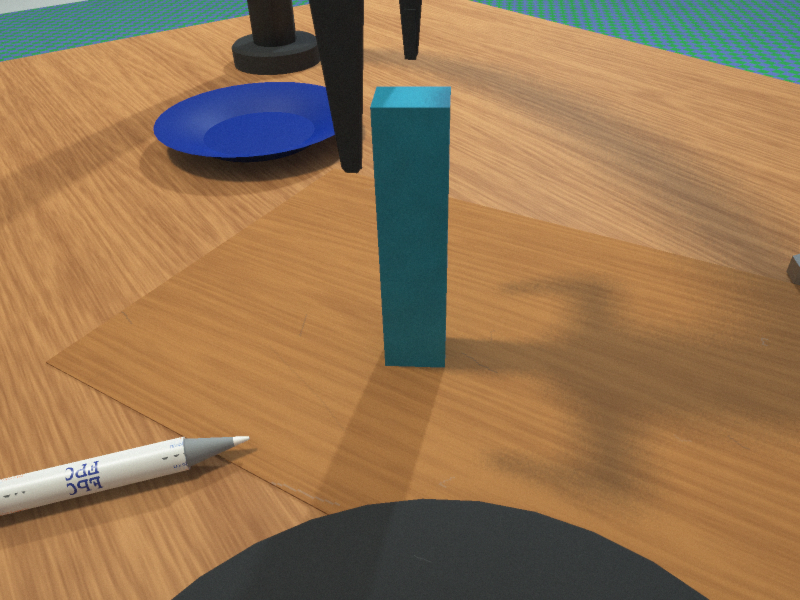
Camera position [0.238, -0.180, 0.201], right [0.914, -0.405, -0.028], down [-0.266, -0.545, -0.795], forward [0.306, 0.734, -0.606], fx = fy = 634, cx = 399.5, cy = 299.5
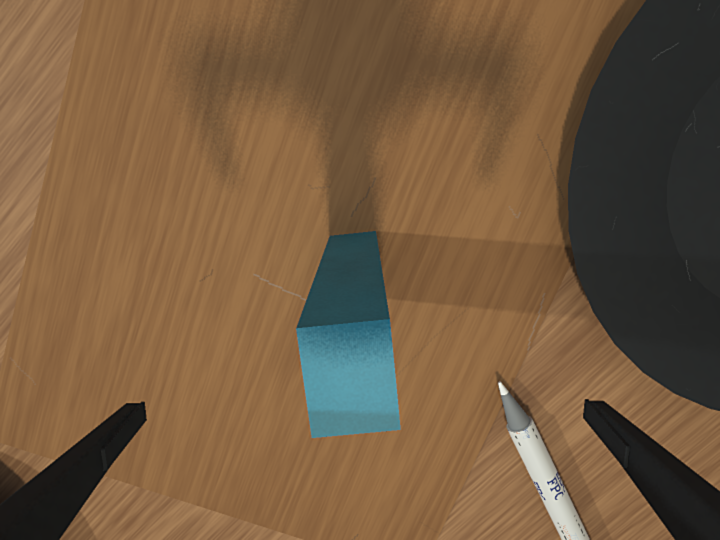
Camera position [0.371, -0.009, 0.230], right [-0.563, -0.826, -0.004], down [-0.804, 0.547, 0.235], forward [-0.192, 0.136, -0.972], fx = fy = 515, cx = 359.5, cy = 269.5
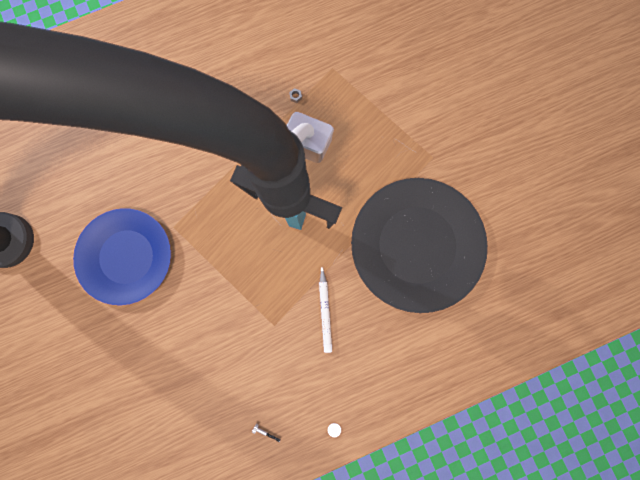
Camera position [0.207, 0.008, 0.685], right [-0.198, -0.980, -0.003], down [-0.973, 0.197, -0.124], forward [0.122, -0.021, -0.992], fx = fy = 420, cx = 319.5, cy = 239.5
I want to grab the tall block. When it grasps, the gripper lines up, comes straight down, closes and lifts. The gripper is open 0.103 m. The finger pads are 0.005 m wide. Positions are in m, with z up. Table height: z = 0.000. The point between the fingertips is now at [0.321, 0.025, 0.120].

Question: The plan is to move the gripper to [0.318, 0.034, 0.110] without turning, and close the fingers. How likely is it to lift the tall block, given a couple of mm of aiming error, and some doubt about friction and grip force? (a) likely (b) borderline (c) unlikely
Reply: b
